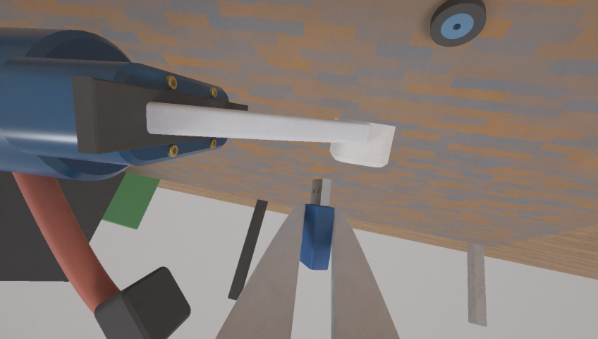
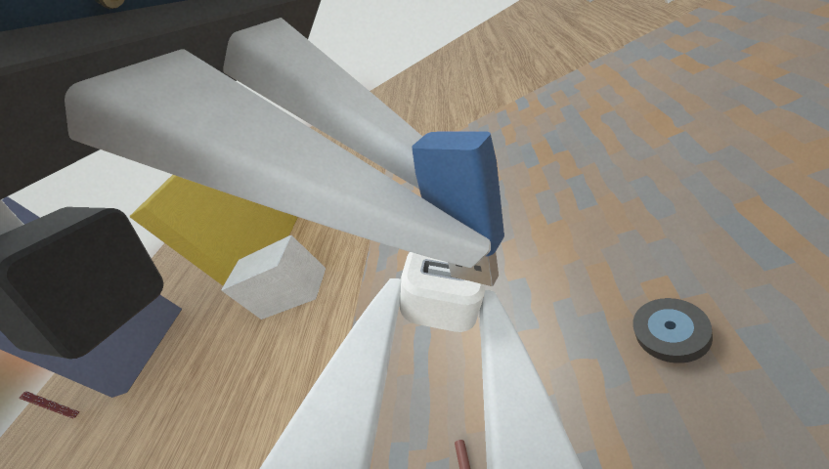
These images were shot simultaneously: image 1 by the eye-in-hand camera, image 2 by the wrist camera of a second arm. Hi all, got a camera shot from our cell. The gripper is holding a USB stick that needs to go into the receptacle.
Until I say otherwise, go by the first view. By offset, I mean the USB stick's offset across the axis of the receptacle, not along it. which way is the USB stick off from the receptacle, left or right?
left
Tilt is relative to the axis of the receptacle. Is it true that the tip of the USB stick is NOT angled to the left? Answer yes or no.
no
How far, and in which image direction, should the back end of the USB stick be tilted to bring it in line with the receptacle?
5° to the left
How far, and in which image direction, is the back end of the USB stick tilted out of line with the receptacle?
5° to the right
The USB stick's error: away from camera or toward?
Away from the camera.
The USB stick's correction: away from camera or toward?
Toward the camera.
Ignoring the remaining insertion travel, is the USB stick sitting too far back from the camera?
Yes.
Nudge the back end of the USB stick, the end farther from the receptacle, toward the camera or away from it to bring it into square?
Away from it
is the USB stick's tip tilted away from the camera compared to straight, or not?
yes
